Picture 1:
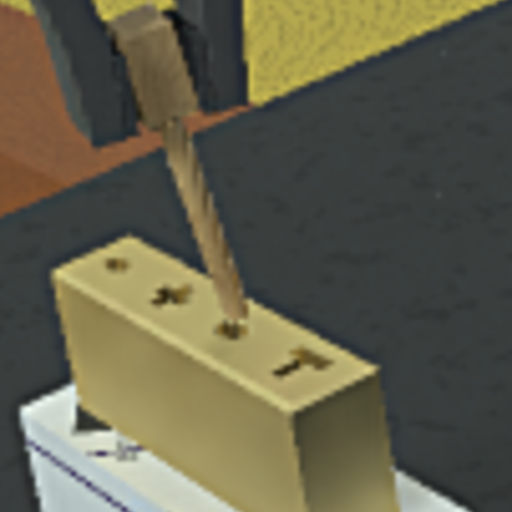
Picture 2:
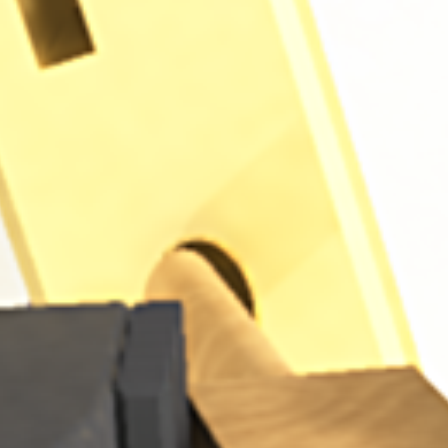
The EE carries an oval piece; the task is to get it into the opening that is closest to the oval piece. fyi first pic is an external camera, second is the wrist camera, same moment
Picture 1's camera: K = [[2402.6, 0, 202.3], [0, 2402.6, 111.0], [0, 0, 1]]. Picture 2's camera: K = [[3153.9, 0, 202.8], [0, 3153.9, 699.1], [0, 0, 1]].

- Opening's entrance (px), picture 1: (232, 329)
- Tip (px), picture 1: (236, 311)
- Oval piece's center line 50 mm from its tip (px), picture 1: (160, 95)
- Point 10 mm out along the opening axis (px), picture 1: (224, 284)
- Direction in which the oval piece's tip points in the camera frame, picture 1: [0.29, 0.84, 0.45]
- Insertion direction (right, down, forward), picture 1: [0.16, 0.91, 0.39]
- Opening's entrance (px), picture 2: (207, 305)
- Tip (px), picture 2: (183, 313)
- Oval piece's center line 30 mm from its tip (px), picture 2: (253, 413)
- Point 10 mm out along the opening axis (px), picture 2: (203, 341)
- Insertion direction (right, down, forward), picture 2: [0.03, -0.33, 0.94]
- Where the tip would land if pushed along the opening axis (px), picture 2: (185, 299)
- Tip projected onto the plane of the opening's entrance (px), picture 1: (239, 327)
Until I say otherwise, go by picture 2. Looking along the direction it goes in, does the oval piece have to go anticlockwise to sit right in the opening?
Yes
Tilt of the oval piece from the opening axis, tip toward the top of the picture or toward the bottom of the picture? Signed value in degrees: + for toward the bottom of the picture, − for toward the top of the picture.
2
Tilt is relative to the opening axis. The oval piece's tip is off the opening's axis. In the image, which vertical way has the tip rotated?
Down
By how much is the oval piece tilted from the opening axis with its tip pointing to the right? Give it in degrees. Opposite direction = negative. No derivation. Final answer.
-9
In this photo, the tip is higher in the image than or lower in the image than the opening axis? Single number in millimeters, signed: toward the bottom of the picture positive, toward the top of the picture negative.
-0.3
